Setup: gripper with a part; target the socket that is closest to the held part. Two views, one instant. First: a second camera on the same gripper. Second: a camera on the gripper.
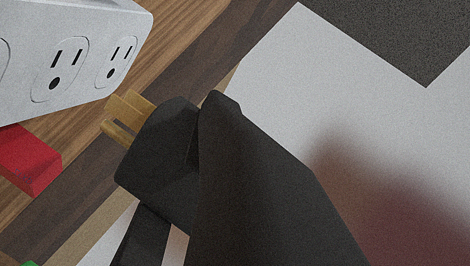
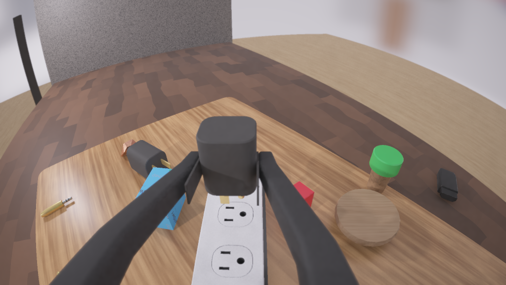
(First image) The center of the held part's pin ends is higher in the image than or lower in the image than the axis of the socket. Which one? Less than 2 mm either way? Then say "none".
none
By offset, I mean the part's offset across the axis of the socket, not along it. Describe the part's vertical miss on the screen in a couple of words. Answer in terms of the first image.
Too far down
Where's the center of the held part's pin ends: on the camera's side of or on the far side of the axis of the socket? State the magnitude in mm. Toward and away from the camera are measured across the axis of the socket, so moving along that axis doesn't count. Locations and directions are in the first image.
3.2 mm to the camera's side
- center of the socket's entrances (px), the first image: (61,69)
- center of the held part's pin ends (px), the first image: (110,110)
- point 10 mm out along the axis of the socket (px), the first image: (83,85)
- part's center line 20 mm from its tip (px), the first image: (156,143)
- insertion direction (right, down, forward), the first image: [-0.82, -0.58, 0.05]
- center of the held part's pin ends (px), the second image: (233,196)
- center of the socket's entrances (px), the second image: (235,213)
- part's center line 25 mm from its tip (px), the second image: (230,171)
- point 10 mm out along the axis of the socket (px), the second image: (234,205)
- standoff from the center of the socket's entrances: 24.4 mm
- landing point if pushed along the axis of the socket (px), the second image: (235,217)
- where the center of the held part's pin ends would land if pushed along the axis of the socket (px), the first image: (55,70)
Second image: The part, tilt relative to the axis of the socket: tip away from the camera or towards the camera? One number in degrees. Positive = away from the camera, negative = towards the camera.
0
